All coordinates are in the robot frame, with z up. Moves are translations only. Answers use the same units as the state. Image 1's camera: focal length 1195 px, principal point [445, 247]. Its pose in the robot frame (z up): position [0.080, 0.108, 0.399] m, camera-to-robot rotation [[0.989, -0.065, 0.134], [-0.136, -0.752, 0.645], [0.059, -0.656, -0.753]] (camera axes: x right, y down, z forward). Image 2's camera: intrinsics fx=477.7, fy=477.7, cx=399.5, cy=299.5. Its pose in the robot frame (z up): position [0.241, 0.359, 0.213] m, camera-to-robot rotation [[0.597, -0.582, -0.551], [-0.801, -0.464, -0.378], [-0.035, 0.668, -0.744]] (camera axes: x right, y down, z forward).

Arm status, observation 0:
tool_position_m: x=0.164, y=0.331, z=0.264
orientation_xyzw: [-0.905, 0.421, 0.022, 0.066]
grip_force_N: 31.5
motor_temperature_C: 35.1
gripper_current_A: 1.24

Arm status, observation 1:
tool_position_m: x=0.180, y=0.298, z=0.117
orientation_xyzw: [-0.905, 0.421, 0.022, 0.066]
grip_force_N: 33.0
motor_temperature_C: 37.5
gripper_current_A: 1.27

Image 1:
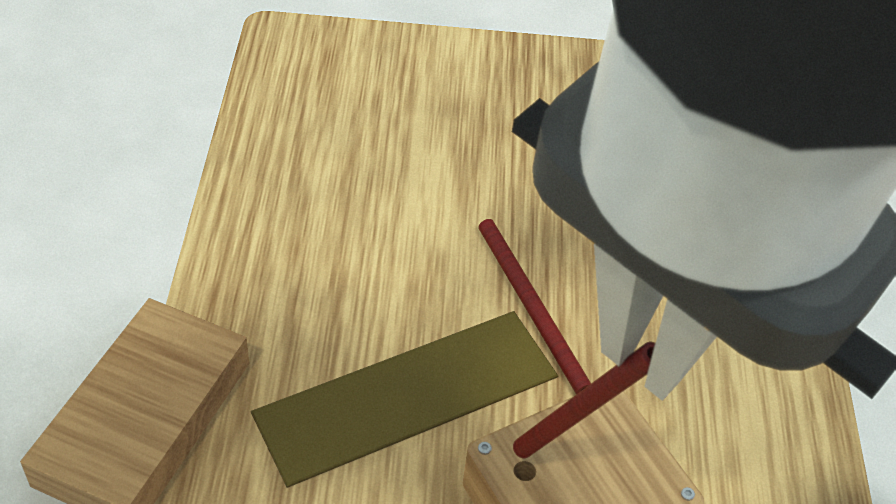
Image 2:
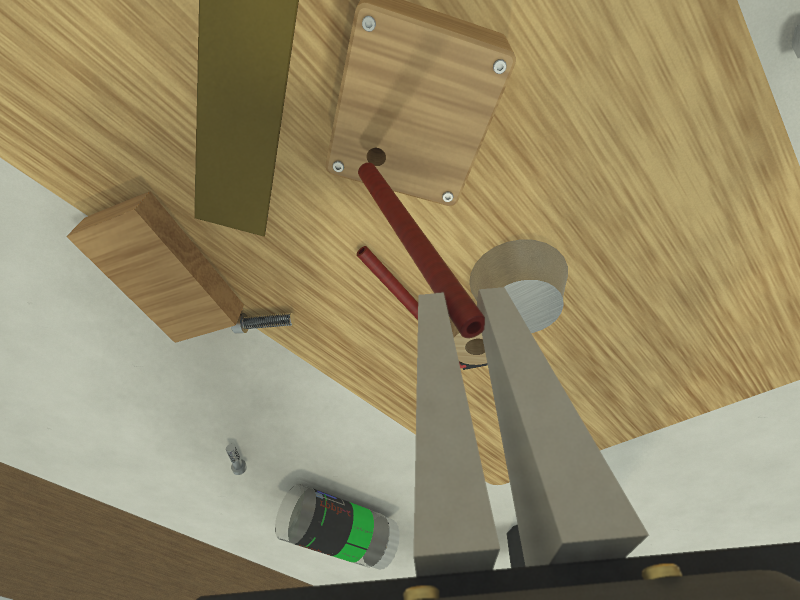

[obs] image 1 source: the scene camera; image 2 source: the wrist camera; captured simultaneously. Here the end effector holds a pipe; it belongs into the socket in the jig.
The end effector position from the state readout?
x=0.180, y=0.298, z=0.117

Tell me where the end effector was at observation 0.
x=0.164, y=0.331, z=0.264

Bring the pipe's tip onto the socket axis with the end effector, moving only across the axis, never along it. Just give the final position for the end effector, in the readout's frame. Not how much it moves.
x=0.182, y=0.296, z=0.117
